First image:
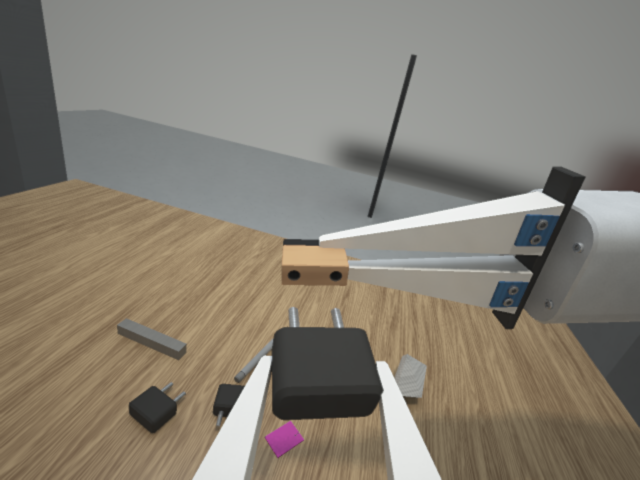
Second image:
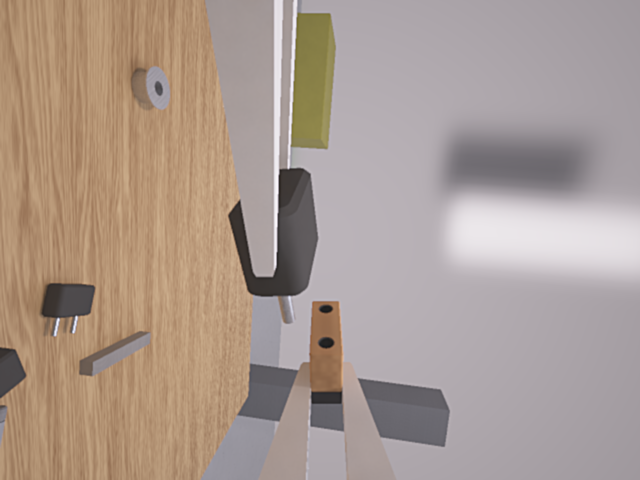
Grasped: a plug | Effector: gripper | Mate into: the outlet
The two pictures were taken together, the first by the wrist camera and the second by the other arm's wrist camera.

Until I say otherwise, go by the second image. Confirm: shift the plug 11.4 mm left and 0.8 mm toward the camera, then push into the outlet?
Not yet. That move goes the wrong way. Swing the plug's rear end 5° right and 4° away from the camera, pivoting on its tip. Turn it 5° counterclockwise, as seen from its rear end. Move the plug 11.4 mm right and 0.8 mm toward the camera. Then push it straight in.

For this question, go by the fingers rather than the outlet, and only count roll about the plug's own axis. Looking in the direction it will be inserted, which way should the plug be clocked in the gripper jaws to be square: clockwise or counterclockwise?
Counterclockwise

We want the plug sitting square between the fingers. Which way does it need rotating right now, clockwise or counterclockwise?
It needs rotating counterclockwise, by 9°.
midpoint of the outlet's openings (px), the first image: (315, 275)
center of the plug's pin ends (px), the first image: (314, 310)
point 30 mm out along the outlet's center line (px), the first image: (319, 322)
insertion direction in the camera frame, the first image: [-0.06, -0.49, 0.87]
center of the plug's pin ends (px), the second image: (294, 301)
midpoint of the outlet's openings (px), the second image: (326, 324)
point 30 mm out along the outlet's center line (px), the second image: (325, 252)
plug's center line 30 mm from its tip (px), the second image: (280, 227)
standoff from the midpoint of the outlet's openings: 10.1 mm
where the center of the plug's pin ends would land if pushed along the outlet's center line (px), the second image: (295, 324)
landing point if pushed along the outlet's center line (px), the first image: (313, 295)

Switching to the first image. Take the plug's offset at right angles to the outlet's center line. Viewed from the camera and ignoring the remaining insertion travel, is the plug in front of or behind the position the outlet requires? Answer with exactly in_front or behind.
behind

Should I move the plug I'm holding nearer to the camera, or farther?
I should move it nearer.

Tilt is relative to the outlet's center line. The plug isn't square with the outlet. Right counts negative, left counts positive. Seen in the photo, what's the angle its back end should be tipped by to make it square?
3°

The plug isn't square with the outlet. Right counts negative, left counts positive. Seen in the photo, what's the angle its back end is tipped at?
-3°
